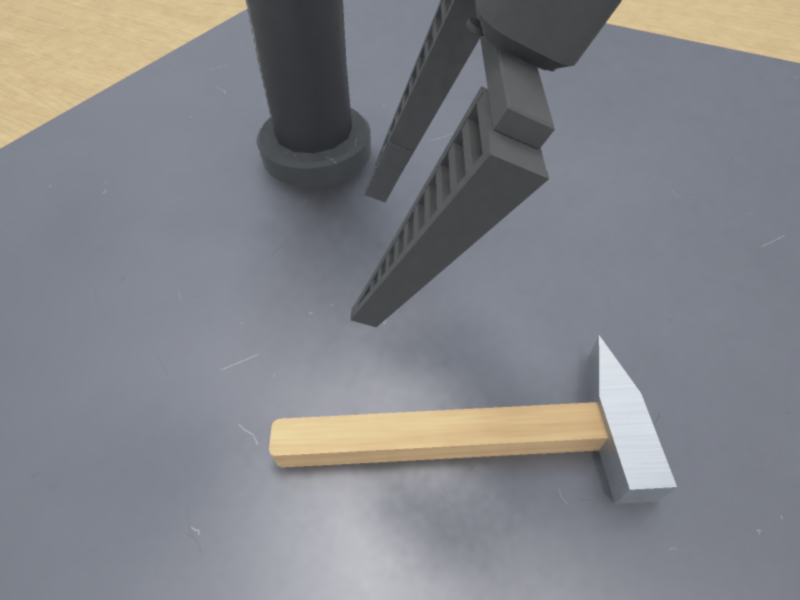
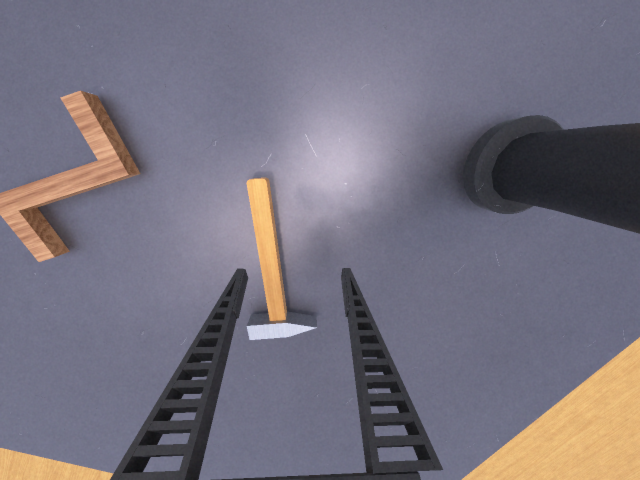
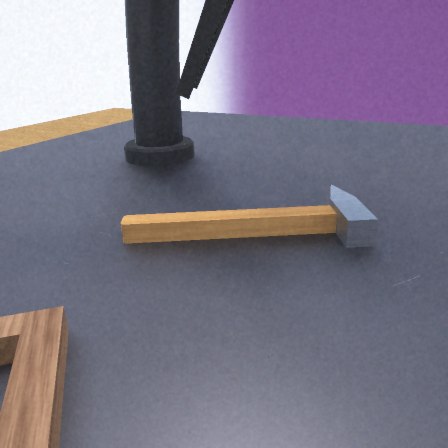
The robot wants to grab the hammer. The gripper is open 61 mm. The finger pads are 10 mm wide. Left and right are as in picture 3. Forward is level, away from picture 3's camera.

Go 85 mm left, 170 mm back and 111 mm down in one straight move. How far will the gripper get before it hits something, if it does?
About 172 mm
